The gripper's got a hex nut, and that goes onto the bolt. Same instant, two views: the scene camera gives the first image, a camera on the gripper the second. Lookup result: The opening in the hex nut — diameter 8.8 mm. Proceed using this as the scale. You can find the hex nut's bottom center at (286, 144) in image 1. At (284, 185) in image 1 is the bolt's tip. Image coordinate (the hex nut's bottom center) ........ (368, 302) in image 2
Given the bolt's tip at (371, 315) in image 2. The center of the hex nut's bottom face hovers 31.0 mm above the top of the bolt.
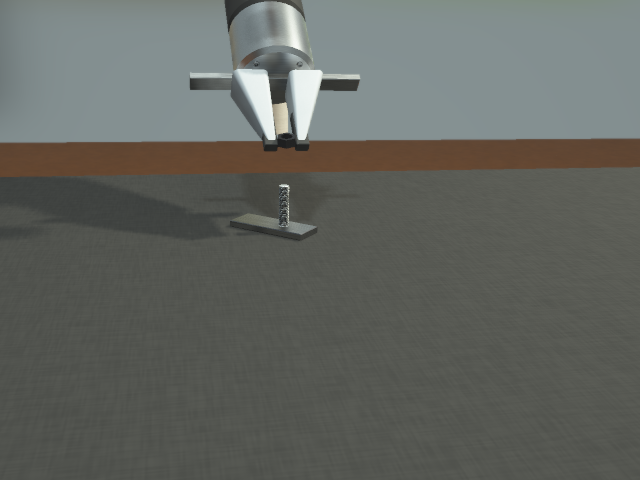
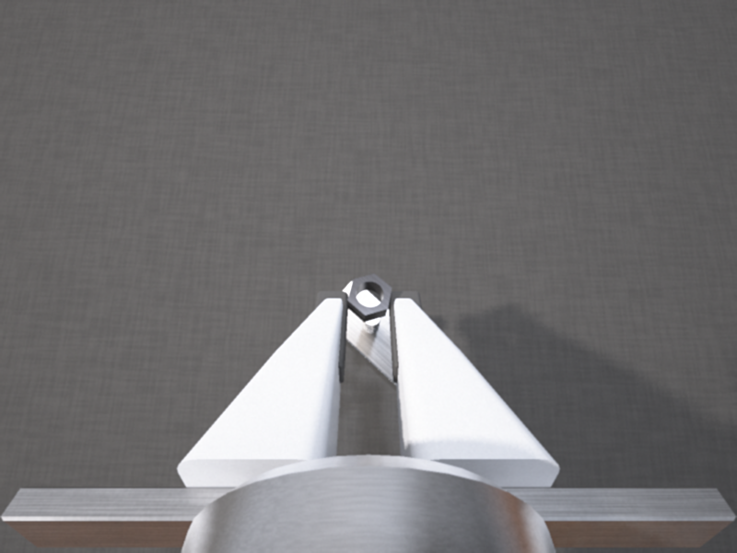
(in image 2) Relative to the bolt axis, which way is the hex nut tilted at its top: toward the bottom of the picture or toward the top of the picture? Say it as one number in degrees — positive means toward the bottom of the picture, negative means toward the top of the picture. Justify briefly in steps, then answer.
Bottom at (368, 302)
10 mm back along its center line: (370, 289)
If it were straight, that would be at (368, 296)
The difference has a component of 7.2 px toward the top of the picture
At about 3.2 px/mm, that's 7.2 / 3.2 = 2.2 mm
Its top leans asin(2.2 / 10) = 13° that way, so its bottom points toward the bottom of the picture
Answer: -13

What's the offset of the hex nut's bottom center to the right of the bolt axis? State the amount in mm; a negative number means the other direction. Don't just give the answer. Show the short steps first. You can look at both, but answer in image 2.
Bottom at (368, 302), bolt at (371, 315)
Gap along the axis ≈ 31.0 mm
Pushed straight on, it lands at (368, 316)
Its miss has a component of 3.2 px to the left
Scale that way ≈ 2.45 px/mm
Offset = 3.2 / 2.45 = 1.3 mm
Answer: -1.3

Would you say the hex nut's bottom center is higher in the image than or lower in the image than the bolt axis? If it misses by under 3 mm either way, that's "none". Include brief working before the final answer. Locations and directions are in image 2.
Bottom at (368, 302), bolt at (371, 315)
Gap along the axis ≈ 31.0 mm
Pushed straight on, it lands at (368, 316)
Its miss has a component of 0.1 px toward the bottom of the picture
Scale that way ≈ 2.44 px/mm
Offset = 0.1 / 2.44 = 0.0 mm
Answer: none

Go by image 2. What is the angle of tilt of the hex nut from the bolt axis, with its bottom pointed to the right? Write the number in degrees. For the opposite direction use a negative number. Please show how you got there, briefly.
Bottom at (368, 302)
10 mm back along its center line: (370, 289)
If it were straight, that would be at (368, 296)
The difference has a component of 2.0 px to the right
At about 3.26 px/mm, that's 2.0 / 3.26 = 0.6 mm
Its top leans asin(0.6 / 10) = 3° that way, so its bottom points to the left
Answer: -3
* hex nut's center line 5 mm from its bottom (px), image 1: (286, 138)
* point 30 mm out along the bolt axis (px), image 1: (284, 146)
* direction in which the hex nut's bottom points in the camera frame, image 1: [-0.02, 0.85, 0.52]
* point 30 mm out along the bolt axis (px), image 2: (372, 302)
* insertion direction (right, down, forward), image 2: [0.00, 0.24, 0.97]
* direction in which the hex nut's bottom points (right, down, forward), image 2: [-0.06, 0.46, 0.89]
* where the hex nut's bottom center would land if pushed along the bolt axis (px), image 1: (285, 185)

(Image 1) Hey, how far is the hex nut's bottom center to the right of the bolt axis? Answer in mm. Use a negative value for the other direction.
+1.3

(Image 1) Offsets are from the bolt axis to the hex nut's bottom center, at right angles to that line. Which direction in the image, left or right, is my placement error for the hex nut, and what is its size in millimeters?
Right, 1.3 mm
